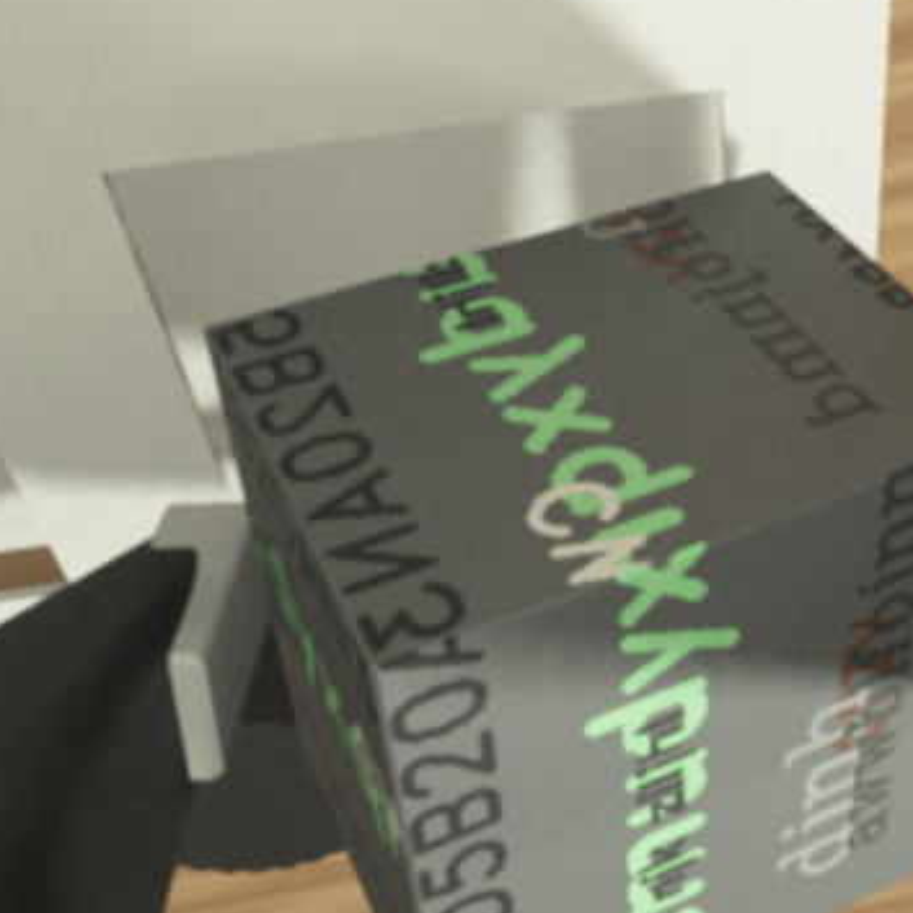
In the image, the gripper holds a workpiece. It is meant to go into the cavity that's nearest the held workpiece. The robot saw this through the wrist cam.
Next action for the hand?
Tilt the workpiece's back end 19° left and 7° to the far side, pivoting on its leading end. Roll it 5° counterclockwise, as seen from its back end. Shift the workpiece 4.7 mm left and 3.3 mm to the near side. Then guide it straight in.
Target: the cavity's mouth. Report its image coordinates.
[462, 354]
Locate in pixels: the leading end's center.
[523, 471]
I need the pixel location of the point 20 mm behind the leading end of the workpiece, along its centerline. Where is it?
[619, 610]
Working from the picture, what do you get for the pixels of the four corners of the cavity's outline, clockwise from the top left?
[100, 173], [722, 88], [737, 492], [256, 564]
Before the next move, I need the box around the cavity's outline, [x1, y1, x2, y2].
[100, 88, 737, 564]
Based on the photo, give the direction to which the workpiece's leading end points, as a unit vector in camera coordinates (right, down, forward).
[-0.46, -0.54, 0.70]
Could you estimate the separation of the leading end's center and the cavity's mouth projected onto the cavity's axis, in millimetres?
13.0
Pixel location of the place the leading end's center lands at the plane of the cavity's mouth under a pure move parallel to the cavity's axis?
[512, 374]
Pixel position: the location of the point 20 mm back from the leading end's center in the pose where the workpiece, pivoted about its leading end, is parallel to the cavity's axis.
[542, 647]
